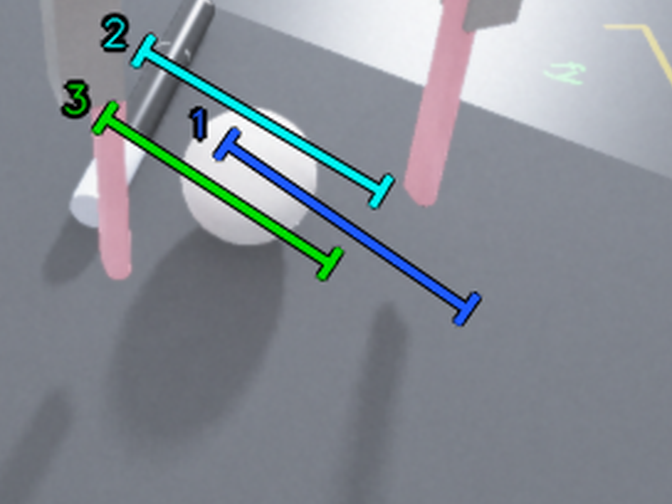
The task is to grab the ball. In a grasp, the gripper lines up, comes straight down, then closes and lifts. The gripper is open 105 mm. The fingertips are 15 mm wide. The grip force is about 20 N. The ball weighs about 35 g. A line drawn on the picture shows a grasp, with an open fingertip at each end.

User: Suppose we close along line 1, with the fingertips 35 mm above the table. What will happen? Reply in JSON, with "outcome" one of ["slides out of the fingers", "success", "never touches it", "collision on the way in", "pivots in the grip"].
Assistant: {"outcome": "collision on the way in"}
